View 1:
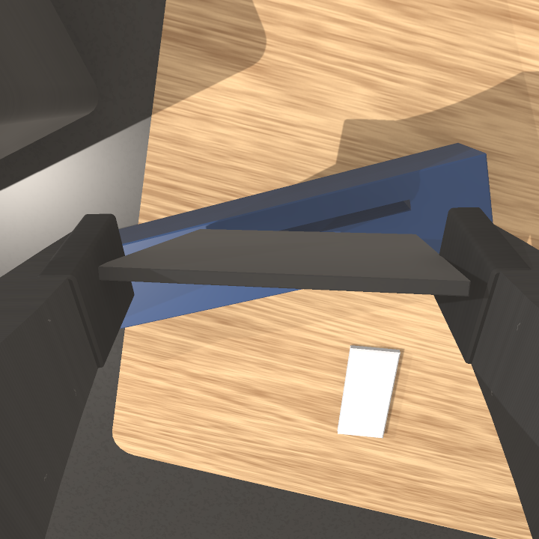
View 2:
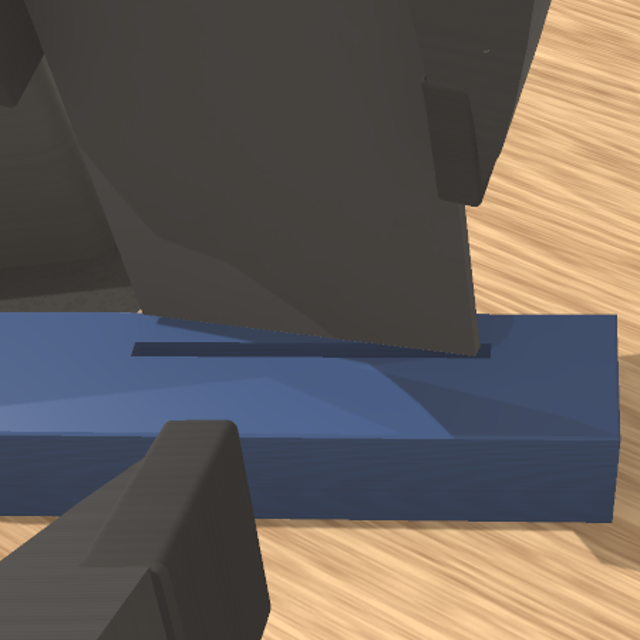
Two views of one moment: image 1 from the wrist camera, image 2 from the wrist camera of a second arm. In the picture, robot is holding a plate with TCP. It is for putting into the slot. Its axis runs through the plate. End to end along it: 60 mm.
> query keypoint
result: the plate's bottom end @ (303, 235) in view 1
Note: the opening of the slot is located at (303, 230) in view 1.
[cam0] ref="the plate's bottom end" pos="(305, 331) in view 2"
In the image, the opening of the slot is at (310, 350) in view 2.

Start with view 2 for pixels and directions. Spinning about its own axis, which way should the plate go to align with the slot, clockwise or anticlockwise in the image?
It should go anticlockwise.

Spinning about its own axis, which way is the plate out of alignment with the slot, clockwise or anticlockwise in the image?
It's out clockwise.

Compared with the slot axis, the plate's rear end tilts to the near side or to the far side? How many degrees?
12° to the far side

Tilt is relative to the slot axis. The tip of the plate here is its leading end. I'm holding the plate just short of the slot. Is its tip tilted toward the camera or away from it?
Toward the camera.
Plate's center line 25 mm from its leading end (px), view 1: (294, 248)
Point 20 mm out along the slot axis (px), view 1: (303, 252)
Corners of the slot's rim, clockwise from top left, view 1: (202, 248), (409, 199), (411, 210), (206, 258)
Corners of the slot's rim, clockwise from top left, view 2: (135, 341), (491, 343), (490, 358), (130, 356)
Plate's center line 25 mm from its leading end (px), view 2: (272, 198)
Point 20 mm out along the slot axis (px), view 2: (287, 265)
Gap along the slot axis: 5 mm
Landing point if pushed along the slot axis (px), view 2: (310, 350)
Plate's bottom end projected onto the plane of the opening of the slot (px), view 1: (303, 230)
